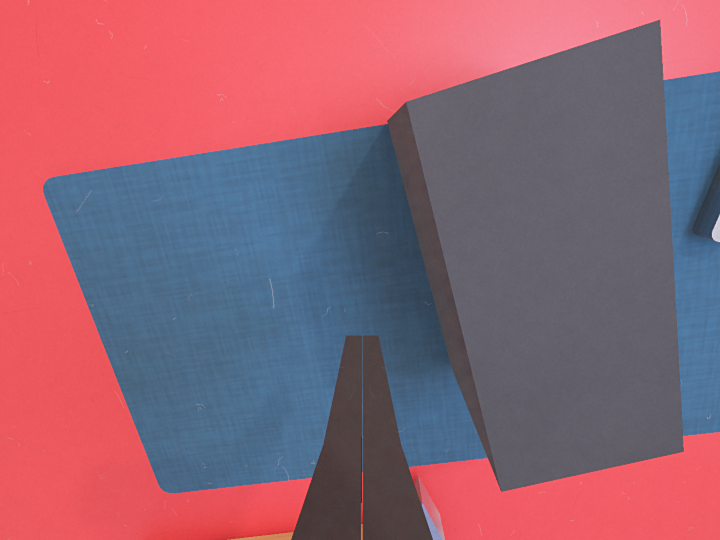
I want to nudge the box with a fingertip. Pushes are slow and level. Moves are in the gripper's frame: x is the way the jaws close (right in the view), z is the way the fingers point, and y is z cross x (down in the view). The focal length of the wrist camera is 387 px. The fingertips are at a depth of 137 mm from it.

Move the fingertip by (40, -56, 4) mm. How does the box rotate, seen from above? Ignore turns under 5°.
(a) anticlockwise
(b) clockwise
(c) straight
b

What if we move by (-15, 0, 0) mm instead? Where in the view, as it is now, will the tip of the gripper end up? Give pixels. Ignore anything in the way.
(320, 348)

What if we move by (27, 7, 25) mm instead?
(426, 329)

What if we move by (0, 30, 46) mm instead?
(362, 347)
